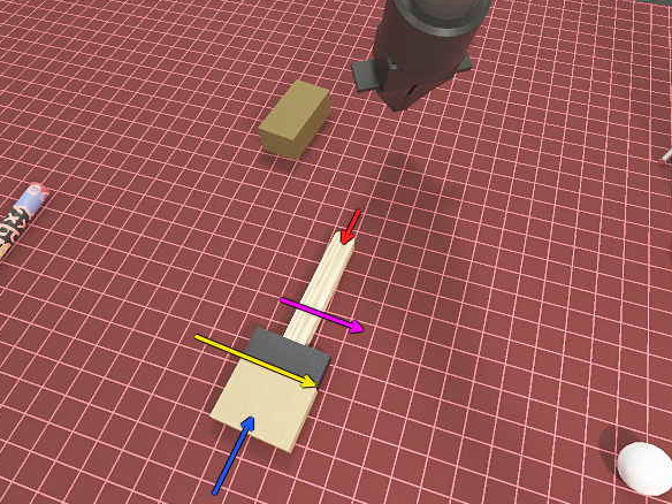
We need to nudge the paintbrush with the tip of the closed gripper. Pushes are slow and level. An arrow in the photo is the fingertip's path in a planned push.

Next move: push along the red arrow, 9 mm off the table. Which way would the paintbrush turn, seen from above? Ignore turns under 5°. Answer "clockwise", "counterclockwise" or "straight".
straight
